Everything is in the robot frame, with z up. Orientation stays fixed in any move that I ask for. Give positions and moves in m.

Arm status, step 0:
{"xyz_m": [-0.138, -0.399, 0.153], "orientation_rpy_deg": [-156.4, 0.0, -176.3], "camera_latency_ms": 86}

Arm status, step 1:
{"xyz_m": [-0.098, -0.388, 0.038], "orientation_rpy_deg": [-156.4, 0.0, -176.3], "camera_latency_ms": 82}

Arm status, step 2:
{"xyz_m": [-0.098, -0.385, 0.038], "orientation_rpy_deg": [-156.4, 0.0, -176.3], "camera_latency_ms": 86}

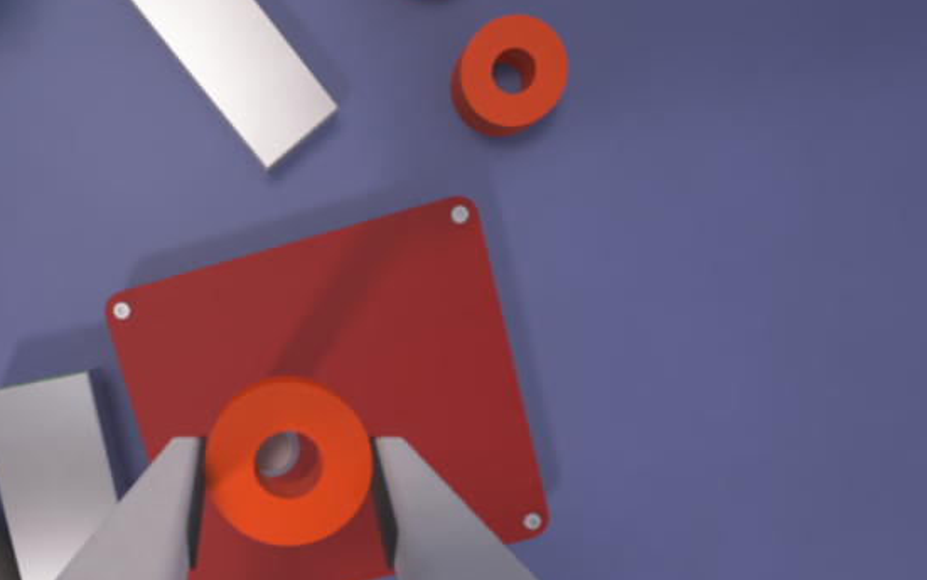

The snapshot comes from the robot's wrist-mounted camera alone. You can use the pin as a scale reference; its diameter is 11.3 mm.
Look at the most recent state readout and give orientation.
[-156.4, 0.0, -176.3]

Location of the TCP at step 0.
[-0.138, -0.399, 0.153]

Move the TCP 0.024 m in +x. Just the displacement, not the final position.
[0.024, 0.000, 0.000]
